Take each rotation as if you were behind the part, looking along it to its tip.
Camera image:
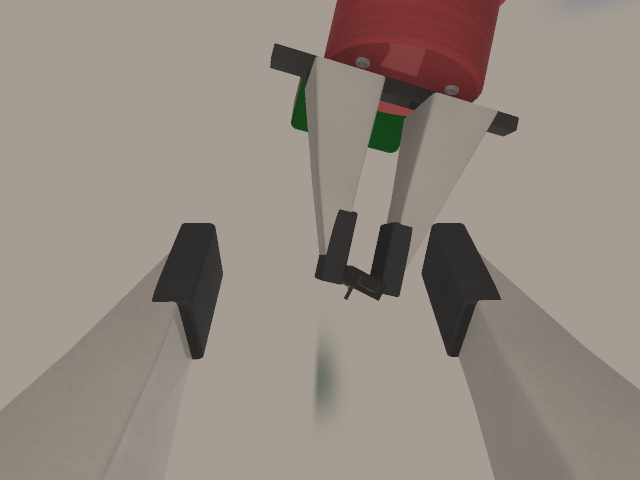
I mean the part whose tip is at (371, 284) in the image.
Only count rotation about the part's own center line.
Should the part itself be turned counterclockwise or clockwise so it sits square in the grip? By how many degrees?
clockwise, 15 degrees
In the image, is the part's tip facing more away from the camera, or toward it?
toward
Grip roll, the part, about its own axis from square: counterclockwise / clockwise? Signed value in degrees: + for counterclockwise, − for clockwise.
15
